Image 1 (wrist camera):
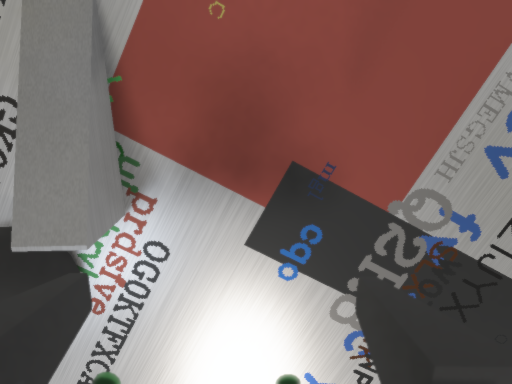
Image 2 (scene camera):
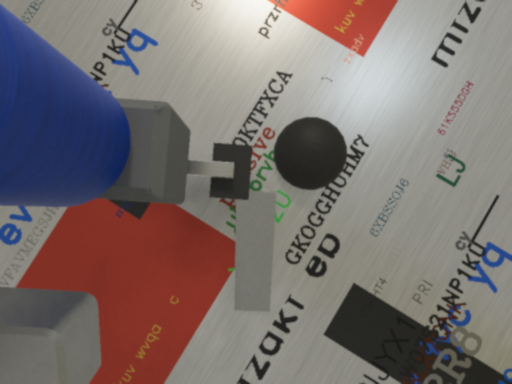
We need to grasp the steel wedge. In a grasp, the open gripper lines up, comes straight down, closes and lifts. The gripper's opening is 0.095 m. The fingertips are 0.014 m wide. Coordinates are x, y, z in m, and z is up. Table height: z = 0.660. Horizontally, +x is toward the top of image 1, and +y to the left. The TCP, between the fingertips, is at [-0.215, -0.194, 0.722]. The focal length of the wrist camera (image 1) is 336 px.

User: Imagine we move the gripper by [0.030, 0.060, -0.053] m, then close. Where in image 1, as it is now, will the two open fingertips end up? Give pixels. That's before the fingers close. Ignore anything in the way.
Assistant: [8, 175] and [206, 177]

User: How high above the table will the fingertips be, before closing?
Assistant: 0.009 m

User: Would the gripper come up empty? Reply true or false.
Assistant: false

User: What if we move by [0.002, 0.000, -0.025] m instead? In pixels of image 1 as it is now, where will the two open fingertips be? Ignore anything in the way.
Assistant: [117, 253] and [339, 255]

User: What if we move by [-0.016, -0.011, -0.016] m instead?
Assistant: [141, 301] and [369, 304]

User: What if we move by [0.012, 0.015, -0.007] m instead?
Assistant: [53, 250] and [311, 254]

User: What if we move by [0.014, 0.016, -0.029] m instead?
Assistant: [79, 224] and [301, 227]

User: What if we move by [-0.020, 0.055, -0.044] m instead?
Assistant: [26, 276] and [217, 278]
